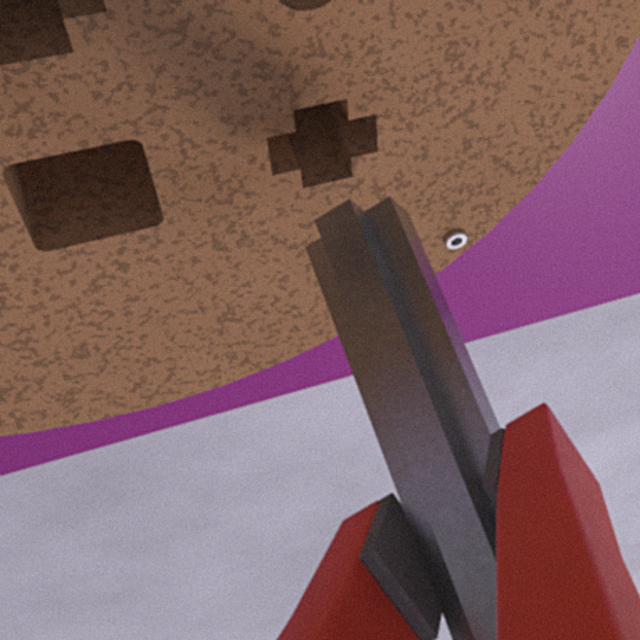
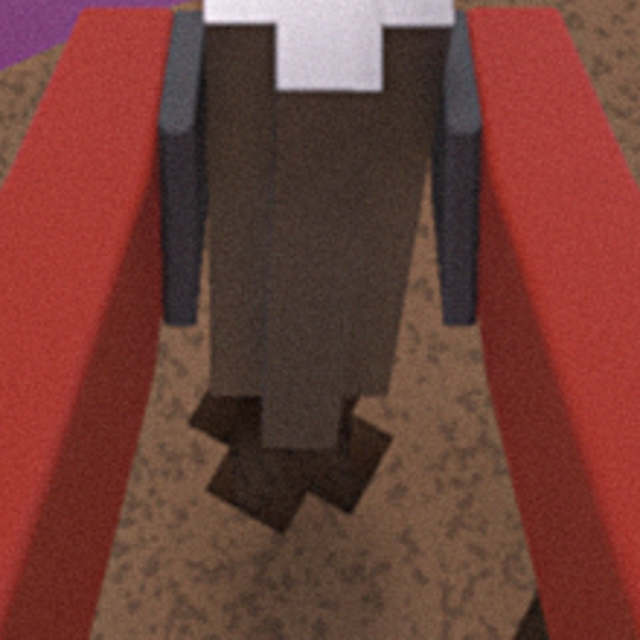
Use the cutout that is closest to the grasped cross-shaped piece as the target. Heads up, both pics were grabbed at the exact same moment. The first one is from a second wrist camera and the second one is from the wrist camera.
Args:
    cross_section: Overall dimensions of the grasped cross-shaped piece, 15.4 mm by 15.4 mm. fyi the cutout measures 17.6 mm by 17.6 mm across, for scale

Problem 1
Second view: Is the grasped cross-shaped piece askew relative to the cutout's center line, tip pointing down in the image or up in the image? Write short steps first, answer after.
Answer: Tip at (299, 361)
50 mm back along its center line: (319, 108)
If it were straight, that would be at (293, 156)
The difference has a component of 48.8 px up in the image
At about 13.56 px/mm, that's 48.8 / 13.56 = 3.6 mm
Its tail end leans asin(3.6 / 50) = 4° that way, so its tip points down in the image
=> Down
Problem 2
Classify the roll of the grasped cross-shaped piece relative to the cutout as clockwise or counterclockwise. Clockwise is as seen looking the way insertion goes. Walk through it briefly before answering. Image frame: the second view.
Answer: Across its tip, its midline runs from (211, 360) to (387, 362)
Matched to the cutout, that would run from (223, 319) to (376, 403)
So it's rolled about 29° counterclockwise
=> Counterclockwise
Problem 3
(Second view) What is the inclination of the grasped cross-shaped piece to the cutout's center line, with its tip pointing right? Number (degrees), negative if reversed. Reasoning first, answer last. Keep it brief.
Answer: Tip at (299, 361)
50 mm back along its center line: (319, 108)
If it were straight, that would be at (293, 156)
The difference has a component of 25.4 px right
At about 14.47 px/mm, that's 25.4 / 14.47 = 1.8 mm
Its tail end leans asin(1.8 / 50) = 2° that way, so its tip points left
=> -2
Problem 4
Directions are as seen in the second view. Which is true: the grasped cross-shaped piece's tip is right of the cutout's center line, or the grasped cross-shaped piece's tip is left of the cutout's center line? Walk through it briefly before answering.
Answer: Tip at (299, 361), cutout at (290, 430)
Gap along the axis ≈ 16.6 mm
Pushed straight in, it lands at (300, 411)
Its miss has a component of 9.9 px right
Scale that way ≈ 10.66 px/mm
Offset = 9.9 / 10.66 = 0.9 mm
=> Right
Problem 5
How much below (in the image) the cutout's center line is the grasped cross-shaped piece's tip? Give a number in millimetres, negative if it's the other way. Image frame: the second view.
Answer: -1.8
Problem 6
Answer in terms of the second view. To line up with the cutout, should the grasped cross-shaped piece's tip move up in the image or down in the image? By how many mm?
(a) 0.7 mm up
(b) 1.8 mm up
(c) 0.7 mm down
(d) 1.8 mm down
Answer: d
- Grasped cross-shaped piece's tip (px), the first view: (357, 229)
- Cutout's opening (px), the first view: (324, 145)
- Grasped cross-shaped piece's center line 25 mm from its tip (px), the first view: (411, 364)
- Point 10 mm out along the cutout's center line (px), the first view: (343, 190)
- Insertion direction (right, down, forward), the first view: [-0.39, -0.80, 0.46]
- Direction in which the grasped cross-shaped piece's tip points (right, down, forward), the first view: [-0.38, -0.84, 0.39]
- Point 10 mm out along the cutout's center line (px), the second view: (289, 401)
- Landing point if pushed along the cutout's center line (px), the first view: (325, 153)
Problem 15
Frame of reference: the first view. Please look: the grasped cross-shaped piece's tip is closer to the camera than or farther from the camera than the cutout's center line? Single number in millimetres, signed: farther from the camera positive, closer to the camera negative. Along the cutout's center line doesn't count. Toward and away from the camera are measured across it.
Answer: 2.0
